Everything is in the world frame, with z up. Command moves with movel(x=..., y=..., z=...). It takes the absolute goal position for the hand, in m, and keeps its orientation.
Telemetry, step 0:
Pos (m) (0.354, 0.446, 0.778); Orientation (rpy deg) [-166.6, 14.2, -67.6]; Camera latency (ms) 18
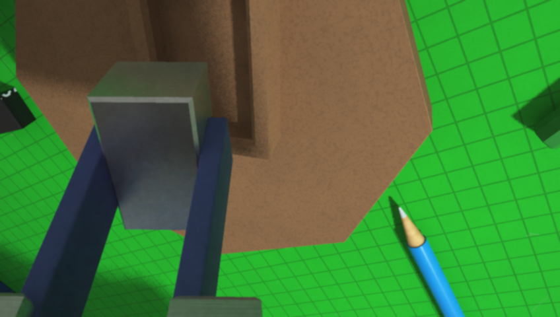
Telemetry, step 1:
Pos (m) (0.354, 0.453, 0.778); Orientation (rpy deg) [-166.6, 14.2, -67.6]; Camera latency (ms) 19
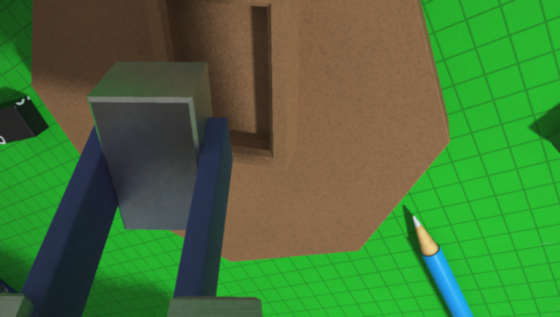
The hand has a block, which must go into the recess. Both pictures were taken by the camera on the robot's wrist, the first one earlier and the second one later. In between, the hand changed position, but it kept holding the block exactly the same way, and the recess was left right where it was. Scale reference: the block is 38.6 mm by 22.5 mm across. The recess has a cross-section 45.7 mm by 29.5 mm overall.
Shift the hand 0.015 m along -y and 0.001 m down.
movel(x=0.354, y=0.438, z=0.777)
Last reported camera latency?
19 ms
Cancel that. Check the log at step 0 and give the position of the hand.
(0.354, 0.446, 0.778)
